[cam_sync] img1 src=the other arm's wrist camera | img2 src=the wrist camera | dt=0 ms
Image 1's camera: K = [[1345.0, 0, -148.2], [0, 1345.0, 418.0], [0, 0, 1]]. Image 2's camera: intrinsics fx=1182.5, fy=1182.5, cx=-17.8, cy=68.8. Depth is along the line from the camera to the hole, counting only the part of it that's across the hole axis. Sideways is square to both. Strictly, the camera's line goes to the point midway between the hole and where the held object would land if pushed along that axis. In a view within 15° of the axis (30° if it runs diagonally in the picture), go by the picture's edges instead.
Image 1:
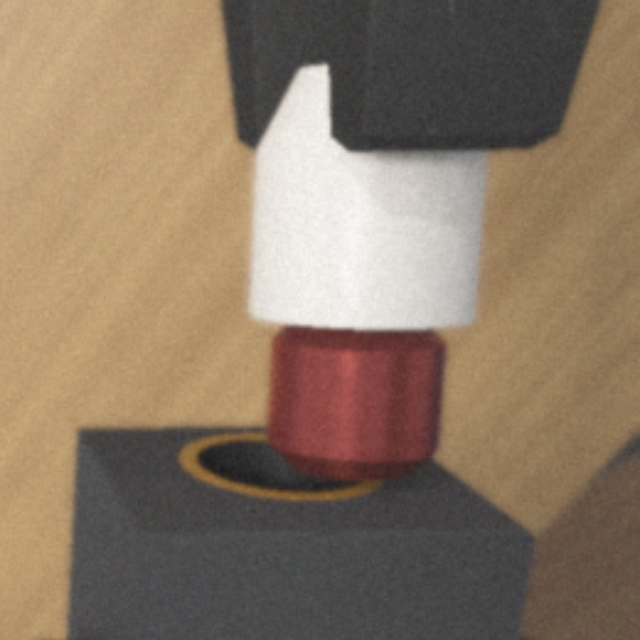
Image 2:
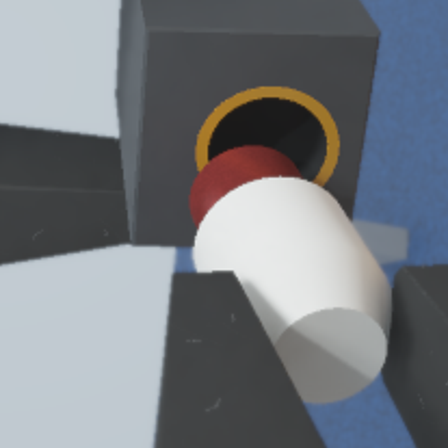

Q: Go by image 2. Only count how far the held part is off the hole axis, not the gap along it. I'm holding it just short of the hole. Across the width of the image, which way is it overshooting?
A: To the left.
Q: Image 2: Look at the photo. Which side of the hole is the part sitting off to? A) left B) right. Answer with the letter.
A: A
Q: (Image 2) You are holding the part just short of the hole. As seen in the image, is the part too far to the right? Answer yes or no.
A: No
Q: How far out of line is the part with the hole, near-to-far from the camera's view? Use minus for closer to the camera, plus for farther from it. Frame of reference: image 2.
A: +4.0 mm
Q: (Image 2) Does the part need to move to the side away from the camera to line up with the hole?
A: No
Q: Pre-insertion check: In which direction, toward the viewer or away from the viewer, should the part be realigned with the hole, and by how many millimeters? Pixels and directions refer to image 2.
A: Toward the viewer, 4.0 mm
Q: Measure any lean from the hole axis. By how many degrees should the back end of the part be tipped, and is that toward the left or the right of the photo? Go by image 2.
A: 6°, toward the left.
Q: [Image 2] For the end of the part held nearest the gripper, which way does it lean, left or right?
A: right
